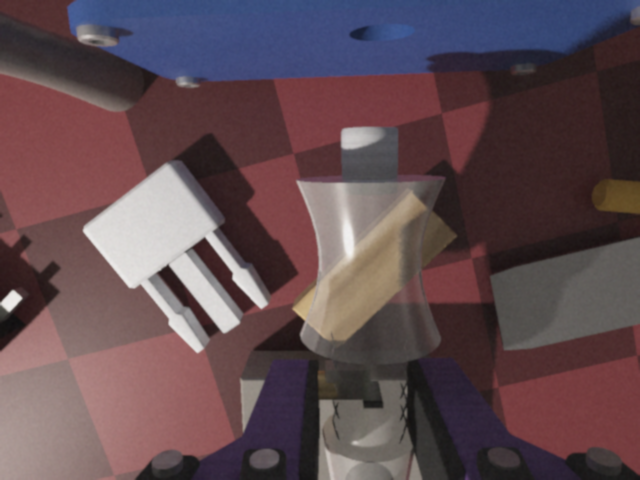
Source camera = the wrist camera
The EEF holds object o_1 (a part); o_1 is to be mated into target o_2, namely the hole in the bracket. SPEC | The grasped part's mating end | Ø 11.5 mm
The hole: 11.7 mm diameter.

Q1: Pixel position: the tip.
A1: (369, 128)

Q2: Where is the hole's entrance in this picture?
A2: (381, 33)

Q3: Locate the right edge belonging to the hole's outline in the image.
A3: (414, 30)

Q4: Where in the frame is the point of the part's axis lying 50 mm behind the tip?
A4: (369, 357)

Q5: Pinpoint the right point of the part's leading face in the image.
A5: (396, 127)

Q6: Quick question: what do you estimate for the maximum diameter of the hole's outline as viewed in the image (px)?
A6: 66 px

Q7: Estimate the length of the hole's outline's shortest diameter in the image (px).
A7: 17 px

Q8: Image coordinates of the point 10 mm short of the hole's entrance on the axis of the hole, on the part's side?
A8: (382, 91)

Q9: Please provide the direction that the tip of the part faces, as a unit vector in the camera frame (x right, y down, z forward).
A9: [-0.02, -0.98, -0.19]

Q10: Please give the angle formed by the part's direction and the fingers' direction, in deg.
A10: 90°

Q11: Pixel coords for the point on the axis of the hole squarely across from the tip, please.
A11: (382, 125)

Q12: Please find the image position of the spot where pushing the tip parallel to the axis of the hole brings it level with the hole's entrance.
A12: (368, 43)

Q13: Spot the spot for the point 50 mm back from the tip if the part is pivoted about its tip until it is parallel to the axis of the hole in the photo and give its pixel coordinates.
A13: (372, 356)

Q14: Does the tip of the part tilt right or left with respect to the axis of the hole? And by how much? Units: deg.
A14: Right, 1°

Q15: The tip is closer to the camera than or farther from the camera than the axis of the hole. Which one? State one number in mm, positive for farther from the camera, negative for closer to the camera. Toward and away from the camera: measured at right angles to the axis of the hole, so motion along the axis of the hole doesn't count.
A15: 7.6

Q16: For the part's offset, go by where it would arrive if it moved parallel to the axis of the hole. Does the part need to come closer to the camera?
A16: Yes.

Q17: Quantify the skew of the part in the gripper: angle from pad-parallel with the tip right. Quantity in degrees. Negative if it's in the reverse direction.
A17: 0
